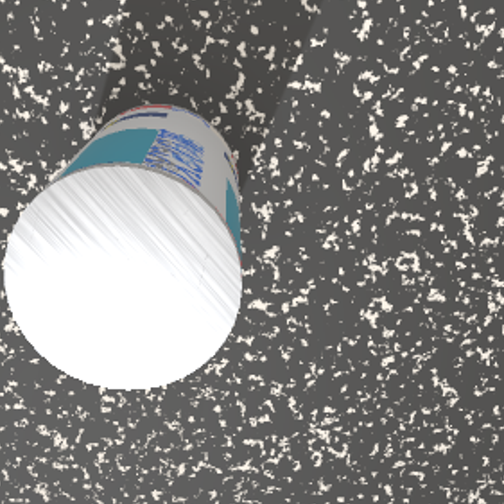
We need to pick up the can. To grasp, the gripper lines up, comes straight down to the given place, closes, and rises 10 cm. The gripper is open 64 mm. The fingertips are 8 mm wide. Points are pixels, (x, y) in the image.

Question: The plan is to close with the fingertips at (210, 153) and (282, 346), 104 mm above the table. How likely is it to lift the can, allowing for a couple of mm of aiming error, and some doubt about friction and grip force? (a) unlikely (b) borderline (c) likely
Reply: a
